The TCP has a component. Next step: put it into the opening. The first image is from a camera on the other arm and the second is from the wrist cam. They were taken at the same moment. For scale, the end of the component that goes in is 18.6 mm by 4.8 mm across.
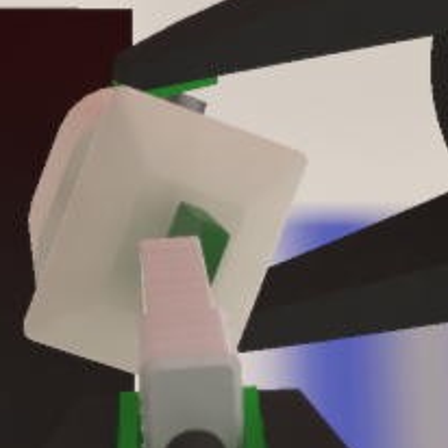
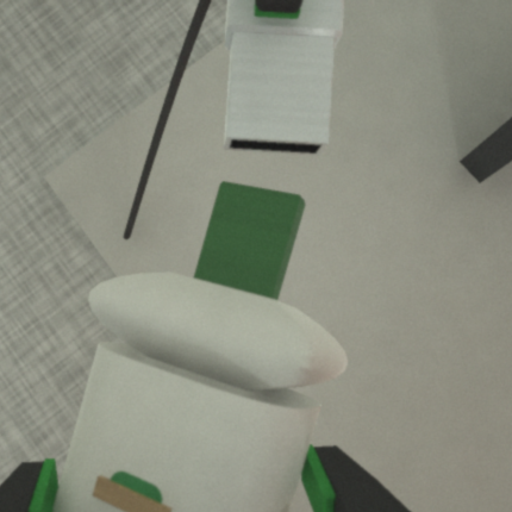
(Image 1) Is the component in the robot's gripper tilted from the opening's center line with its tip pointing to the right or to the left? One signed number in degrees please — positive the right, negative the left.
6

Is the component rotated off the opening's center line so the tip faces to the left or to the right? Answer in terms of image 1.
Right

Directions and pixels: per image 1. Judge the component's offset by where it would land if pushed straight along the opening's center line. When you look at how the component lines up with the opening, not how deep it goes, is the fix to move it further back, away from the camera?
No

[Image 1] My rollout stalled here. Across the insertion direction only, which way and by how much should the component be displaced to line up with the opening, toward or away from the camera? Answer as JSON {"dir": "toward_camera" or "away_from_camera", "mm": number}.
{"dir": "toward_camera", "mm": 2.9}

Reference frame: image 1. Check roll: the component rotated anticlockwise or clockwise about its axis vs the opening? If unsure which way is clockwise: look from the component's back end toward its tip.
Anticlockwise

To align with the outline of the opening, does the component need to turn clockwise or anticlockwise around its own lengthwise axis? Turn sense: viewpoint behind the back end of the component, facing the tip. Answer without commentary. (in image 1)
Clockwise

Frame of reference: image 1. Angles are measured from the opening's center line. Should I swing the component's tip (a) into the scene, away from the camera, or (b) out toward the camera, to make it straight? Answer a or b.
a

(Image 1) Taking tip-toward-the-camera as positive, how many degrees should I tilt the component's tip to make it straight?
-11 degrees

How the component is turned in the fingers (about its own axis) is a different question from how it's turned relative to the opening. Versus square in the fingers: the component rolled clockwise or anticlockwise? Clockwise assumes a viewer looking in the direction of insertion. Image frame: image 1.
Anticlockwise
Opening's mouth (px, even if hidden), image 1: (173, 308)
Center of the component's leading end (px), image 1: (195, 286)
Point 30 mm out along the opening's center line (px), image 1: (160, 226)
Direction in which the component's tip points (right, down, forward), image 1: [0.15, 0.09, -0.99]
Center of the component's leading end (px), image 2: (263, 190)
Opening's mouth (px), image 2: (274, 146)
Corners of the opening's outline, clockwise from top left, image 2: (231, 139), (322, 144), (315, 153), (229, 148)
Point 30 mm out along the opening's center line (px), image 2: (265, 279)
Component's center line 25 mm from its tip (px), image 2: (231, 301)
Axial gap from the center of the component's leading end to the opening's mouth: 11.3 mm
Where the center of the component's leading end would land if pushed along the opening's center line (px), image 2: (266, 139)
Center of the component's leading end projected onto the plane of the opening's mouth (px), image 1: (202, 321)

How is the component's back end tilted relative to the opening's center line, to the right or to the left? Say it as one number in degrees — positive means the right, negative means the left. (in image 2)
-12

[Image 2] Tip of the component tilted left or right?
Right

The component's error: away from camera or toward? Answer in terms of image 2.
Toward the camera.

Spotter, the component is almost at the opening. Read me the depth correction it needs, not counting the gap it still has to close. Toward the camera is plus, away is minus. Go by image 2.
-4.5 mm
